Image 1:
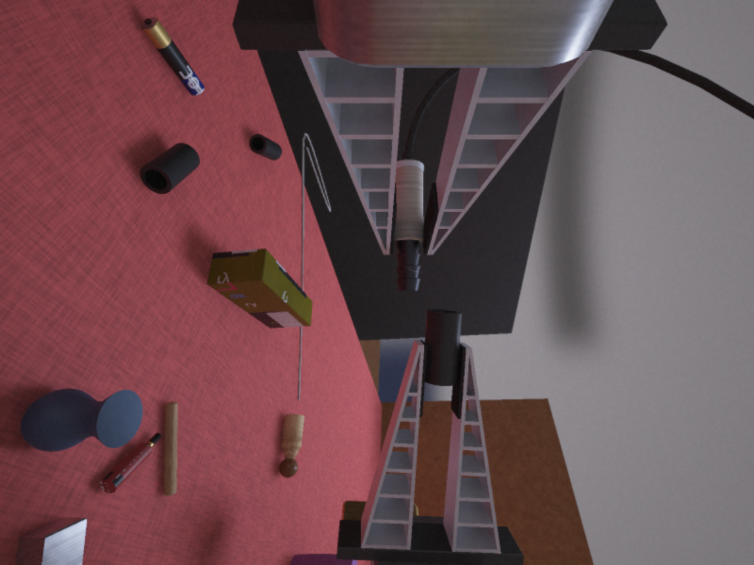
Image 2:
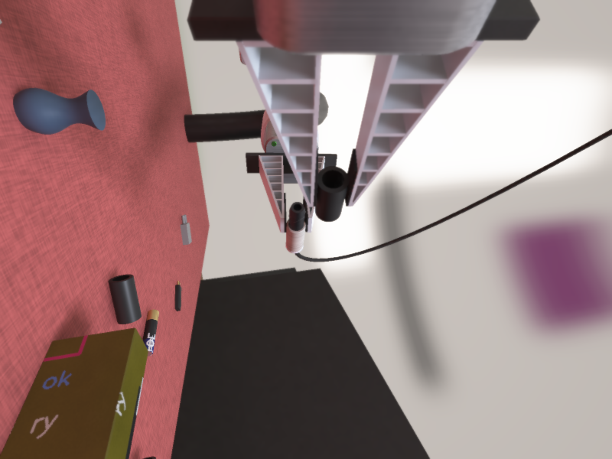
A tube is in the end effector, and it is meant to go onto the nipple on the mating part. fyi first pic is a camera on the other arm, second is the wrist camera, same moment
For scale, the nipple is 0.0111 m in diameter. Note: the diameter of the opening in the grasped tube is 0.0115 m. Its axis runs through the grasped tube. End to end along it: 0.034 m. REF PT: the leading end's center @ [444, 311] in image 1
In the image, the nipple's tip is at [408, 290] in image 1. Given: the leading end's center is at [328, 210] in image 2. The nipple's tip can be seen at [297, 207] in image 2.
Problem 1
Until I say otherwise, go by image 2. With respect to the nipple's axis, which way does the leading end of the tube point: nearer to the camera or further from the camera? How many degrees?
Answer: 5° further

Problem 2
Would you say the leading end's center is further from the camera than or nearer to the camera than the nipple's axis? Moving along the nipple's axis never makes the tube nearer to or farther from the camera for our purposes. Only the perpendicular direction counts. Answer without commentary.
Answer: nearer

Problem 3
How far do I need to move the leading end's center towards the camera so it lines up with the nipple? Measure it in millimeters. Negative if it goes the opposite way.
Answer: -5

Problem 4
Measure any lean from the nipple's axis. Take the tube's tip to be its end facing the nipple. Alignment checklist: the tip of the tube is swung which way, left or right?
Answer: right
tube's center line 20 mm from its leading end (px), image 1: [441, 352]
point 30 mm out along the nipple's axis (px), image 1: [408, 356]
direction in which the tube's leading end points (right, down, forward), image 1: [0.07, -1.00, -0.04]
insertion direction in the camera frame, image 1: [0.00, -1.00, 0.03]
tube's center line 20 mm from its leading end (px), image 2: [330, 193]
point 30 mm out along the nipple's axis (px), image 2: [299, 178]
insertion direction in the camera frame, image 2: [-0.07, 0.48, 0.88]
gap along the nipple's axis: 10 mm
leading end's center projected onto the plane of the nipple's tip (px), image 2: [326, 218]
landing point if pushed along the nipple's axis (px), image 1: [444, 290]
